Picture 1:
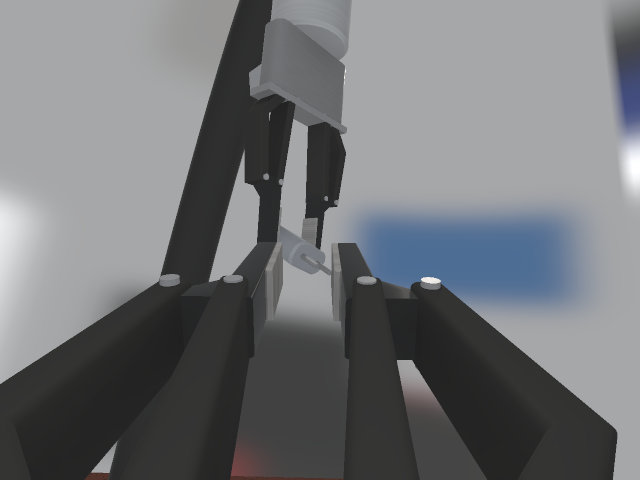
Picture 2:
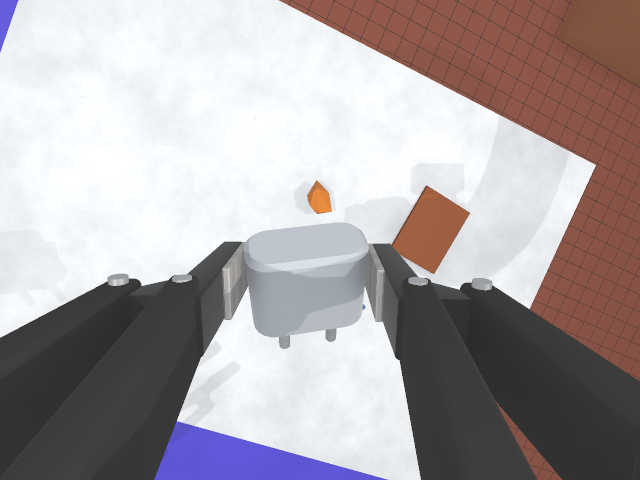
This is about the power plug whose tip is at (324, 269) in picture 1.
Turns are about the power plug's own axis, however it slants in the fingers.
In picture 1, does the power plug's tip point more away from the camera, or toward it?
Toward

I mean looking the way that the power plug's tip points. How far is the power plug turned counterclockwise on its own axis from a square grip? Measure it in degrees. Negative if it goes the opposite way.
12

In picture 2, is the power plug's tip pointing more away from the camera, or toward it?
Away

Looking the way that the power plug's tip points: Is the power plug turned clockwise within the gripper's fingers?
No

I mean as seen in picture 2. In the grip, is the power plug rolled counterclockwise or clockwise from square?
Counterclockwise
